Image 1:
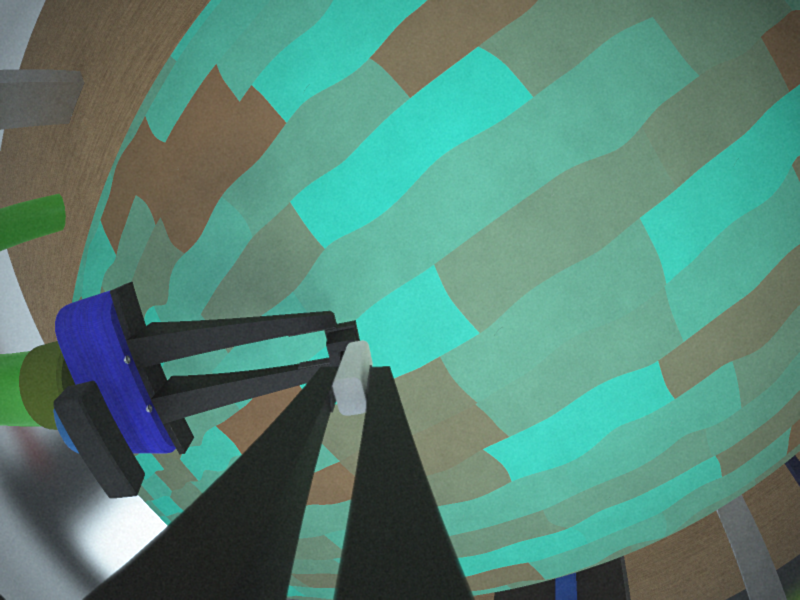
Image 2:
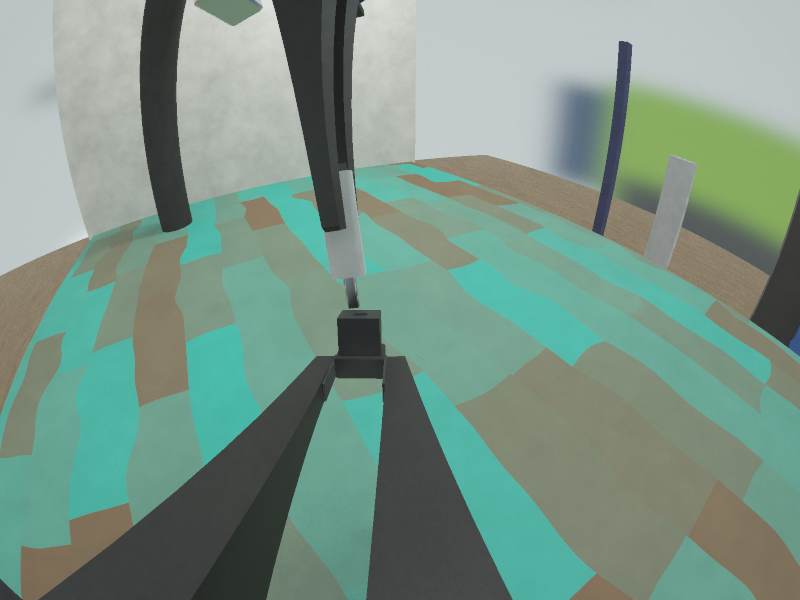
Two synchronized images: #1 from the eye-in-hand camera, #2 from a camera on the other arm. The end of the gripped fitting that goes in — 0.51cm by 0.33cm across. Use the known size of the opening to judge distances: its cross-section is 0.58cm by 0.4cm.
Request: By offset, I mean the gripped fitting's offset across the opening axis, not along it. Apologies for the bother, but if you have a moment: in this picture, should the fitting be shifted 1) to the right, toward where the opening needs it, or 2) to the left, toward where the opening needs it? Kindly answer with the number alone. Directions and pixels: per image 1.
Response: 2

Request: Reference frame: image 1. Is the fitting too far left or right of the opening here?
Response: right

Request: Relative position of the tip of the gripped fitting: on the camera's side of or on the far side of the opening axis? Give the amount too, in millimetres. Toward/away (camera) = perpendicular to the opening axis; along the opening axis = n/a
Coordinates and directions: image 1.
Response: camera's side, 5 mm

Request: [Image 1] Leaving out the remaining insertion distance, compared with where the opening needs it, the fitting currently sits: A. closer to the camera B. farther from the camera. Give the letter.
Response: A

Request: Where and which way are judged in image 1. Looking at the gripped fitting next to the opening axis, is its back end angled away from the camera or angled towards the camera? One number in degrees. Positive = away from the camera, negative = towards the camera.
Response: -6

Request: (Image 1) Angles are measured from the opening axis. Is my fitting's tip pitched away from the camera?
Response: Yes.

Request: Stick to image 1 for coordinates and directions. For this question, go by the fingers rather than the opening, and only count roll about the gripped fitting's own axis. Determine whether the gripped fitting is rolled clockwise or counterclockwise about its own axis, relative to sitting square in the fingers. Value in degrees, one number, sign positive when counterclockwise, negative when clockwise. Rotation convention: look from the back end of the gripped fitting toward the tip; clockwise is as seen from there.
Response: +10

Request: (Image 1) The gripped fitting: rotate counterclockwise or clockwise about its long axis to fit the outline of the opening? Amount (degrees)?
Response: clockwise, 1°

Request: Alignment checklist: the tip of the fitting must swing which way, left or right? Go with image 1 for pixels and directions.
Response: left

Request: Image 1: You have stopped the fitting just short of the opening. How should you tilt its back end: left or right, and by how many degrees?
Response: Right, 6°
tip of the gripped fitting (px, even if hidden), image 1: (362, 346)
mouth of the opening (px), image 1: (343, 356)
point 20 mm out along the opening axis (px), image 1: (342, 375)
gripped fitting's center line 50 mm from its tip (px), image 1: (351, 390)
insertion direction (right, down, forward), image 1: [-0.13, -0.28, 0.95]
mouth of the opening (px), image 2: (359, 314)
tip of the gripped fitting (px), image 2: (354, 307)
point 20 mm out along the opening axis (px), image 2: (358, 262)
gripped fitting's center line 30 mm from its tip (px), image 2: (342, 236)
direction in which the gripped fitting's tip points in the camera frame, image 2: [0.12, 0.95, 0.28]
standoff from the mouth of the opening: 1 mm
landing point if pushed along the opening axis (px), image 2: (354, 308)
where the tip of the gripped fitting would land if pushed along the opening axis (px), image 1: (362, 346)

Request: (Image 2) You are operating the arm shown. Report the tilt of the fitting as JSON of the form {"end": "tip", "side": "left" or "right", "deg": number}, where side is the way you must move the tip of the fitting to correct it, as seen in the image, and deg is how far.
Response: {"end": "tip", "side": "left", "deg": 7}
